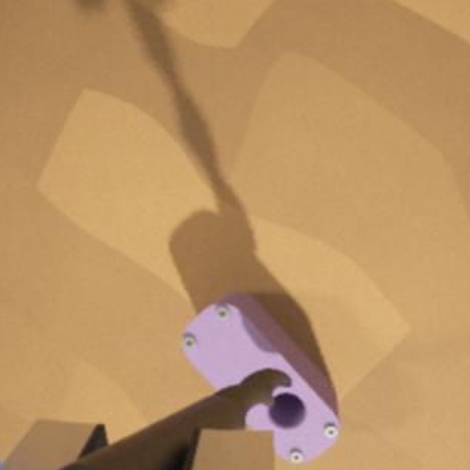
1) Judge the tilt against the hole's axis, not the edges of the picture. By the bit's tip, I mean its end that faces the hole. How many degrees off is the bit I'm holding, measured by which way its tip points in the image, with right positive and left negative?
9°
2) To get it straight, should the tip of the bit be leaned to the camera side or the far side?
Lean it 8° to the camera side.
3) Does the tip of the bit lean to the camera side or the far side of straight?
It leans to the far side, by 8°.
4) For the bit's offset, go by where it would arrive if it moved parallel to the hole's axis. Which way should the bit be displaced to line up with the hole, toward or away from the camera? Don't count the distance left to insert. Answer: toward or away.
away
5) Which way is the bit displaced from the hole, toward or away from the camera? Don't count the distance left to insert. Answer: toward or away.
toward
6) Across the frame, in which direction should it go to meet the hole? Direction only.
right
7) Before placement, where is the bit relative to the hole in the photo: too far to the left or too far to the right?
It's too far to the left.
